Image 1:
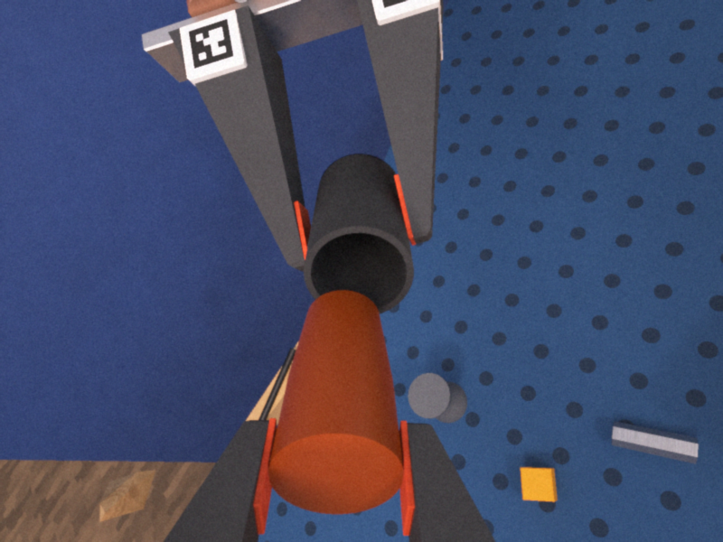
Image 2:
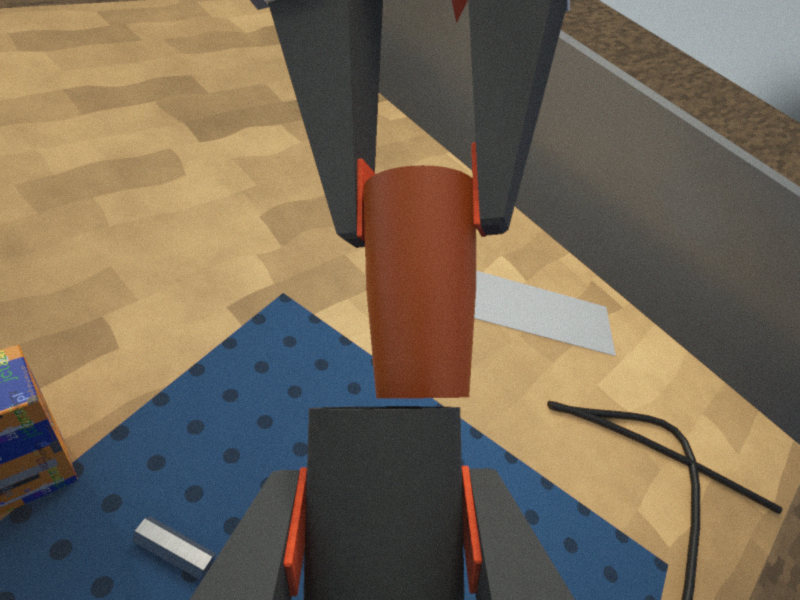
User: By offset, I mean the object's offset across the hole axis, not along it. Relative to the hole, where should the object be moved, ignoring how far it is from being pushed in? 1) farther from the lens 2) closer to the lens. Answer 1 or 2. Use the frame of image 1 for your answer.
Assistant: 2
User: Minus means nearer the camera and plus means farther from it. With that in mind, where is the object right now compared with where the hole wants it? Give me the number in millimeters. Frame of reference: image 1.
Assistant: +13 mm
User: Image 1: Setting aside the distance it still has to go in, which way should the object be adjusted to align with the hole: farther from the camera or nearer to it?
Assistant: Nearer
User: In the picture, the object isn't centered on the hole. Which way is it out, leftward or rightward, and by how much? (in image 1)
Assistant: Leftward, 4 mm
